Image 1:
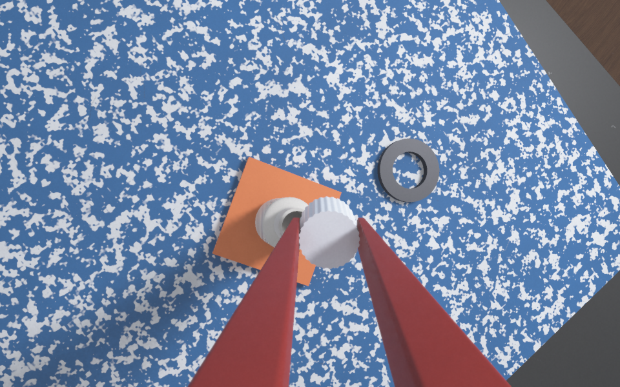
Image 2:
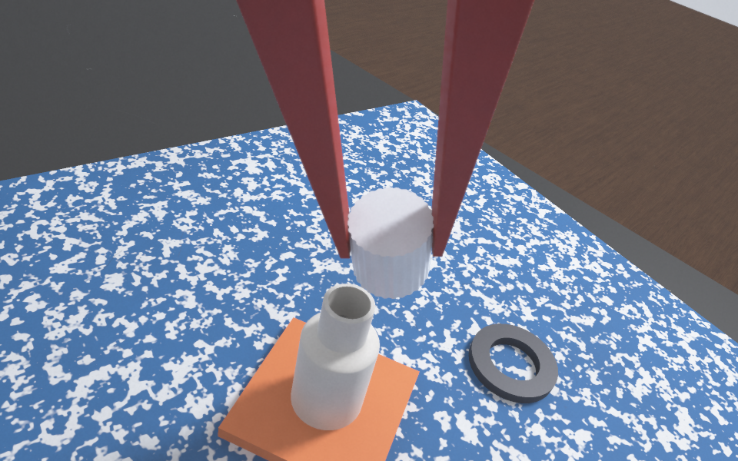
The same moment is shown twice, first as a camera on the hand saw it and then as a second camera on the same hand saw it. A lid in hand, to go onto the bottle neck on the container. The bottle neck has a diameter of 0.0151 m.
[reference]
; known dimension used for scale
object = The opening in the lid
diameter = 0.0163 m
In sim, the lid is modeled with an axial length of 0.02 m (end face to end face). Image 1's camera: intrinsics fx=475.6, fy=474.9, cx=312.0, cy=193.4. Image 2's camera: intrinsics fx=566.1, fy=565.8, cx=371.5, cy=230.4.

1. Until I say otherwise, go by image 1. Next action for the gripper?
Tilt the lid's tail end 12.3° right and 14.7° up in the image, pivoting on its leading end. Shift the lid 9.0 mm left and 1.7 mm down in the image. Then guide it straight on.
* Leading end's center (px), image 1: (327, 223)
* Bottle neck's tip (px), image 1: (296, 226)
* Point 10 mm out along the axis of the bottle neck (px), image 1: (301, 227)
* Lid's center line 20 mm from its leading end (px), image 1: (329, 239)
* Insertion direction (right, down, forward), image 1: [-0.22, 0.02, 0.98]
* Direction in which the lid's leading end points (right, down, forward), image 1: [0.00, -0.23, 0.97]
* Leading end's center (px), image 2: (391, 264)
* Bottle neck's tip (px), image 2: (349, 302)
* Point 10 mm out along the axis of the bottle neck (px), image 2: (355, 277)
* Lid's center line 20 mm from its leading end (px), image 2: (390, 221)
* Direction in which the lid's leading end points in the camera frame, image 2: [0.04, 0.58, 0.82]
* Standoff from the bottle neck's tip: 15.2 mm
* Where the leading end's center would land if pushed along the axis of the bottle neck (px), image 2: (380, 302)
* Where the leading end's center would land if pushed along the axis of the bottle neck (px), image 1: (318, 221)
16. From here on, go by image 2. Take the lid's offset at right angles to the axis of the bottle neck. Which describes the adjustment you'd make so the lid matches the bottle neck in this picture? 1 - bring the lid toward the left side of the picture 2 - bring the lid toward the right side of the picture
1
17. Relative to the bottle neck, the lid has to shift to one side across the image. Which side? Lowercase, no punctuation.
left
